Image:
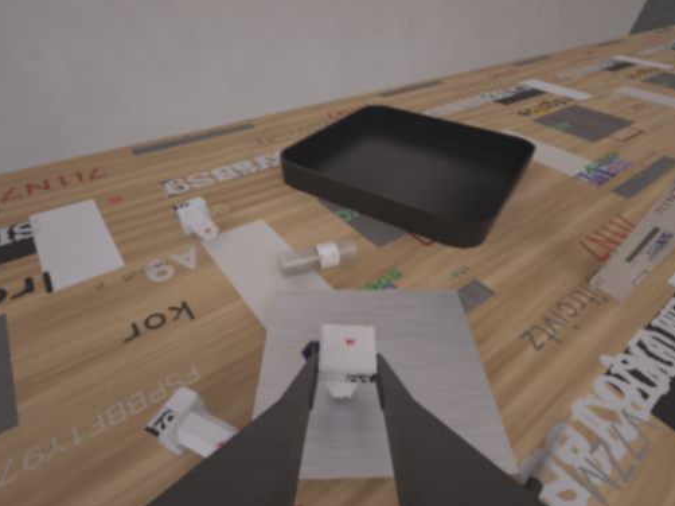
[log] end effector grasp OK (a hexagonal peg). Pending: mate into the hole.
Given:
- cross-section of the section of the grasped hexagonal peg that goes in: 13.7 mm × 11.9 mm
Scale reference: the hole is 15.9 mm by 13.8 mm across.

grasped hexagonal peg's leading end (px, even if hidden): (341, 384)
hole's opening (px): (317, 351)
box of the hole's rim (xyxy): [301, 339, 334, 364]
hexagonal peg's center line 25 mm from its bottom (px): (347, 352)
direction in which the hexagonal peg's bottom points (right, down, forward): [-0.09, 0.63, 0.77]
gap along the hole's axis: 4.8 mm
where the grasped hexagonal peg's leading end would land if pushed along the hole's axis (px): (341, 390)
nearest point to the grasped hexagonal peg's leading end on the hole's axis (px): (317, 345)

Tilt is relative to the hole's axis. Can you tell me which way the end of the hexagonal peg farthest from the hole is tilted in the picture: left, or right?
Right

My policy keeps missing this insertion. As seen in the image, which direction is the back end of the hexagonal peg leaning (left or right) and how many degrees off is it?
Right, 4 degrees

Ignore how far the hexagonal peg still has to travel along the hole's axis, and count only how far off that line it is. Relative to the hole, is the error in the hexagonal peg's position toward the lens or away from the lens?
Toward the lens

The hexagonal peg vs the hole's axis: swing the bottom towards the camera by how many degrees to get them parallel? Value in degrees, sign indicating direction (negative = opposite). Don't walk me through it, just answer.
2
